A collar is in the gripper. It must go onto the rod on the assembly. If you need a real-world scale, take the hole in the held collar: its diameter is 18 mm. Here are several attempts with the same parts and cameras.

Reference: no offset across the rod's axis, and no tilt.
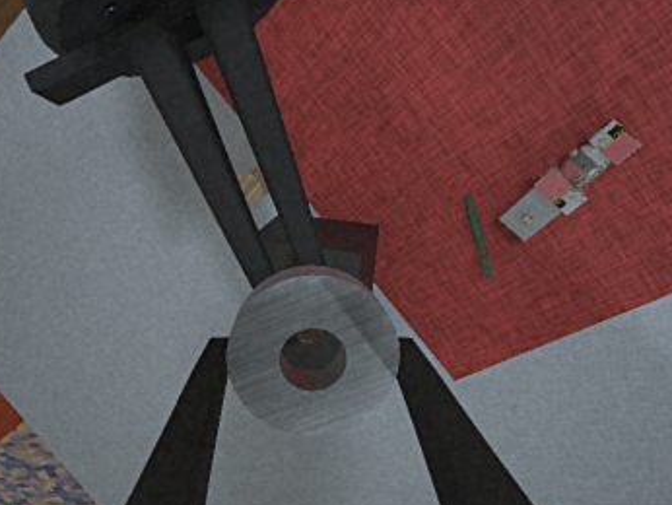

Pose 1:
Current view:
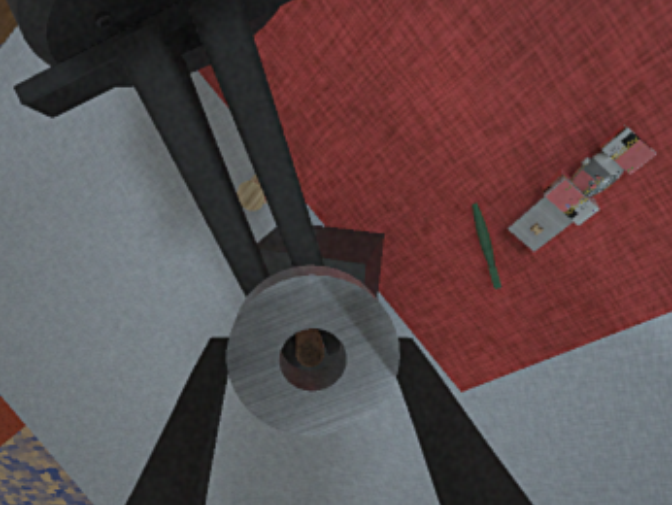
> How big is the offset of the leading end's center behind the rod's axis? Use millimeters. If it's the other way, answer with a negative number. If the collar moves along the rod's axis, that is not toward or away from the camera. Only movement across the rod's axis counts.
-4.4

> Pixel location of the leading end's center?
(310, 342)

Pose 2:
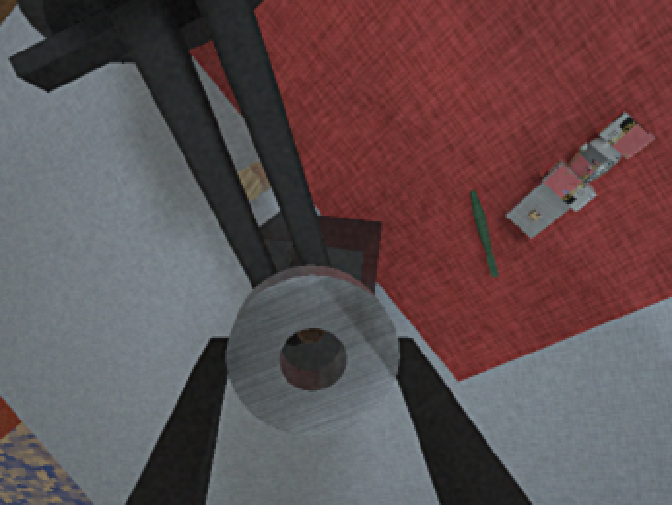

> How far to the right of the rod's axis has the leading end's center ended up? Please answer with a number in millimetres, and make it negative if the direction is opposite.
-0.8

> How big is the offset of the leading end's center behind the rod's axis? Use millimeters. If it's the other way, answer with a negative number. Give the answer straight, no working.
2.7

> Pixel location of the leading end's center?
(310, 342)
